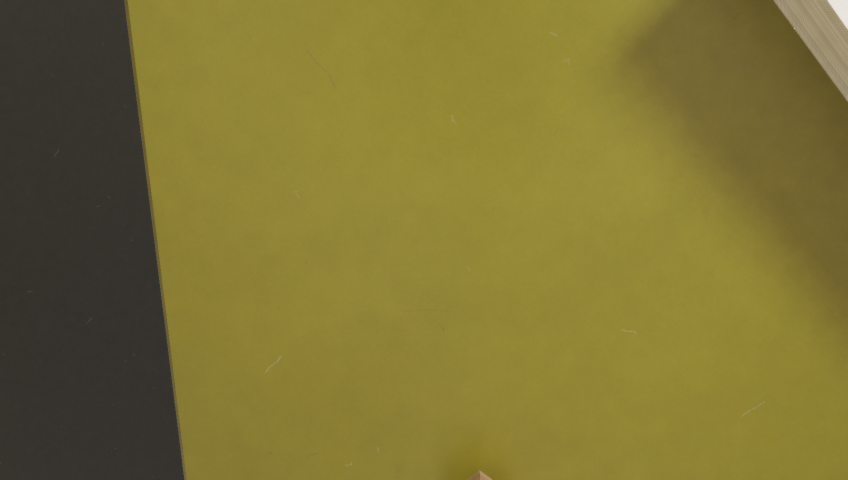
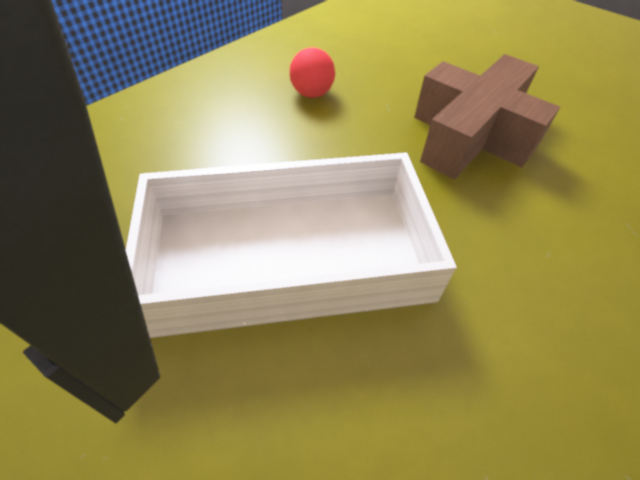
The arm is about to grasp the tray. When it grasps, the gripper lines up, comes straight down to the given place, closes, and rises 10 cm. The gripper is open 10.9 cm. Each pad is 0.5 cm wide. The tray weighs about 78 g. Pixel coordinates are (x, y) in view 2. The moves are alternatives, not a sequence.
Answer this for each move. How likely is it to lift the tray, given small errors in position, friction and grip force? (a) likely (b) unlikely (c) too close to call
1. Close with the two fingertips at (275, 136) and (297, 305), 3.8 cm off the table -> b
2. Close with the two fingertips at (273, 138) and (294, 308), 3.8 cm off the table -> b
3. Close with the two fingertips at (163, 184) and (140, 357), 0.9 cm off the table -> c
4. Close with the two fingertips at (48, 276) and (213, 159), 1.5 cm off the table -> b
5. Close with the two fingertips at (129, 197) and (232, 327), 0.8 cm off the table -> b
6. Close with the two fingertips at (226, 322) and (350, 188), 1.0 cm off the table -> b
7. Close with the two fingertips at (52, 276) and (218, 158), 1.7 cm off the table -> b
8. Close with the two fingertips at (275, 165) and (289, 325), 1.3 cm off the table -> a
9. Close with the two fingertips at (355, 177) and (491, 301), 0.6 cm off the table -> b
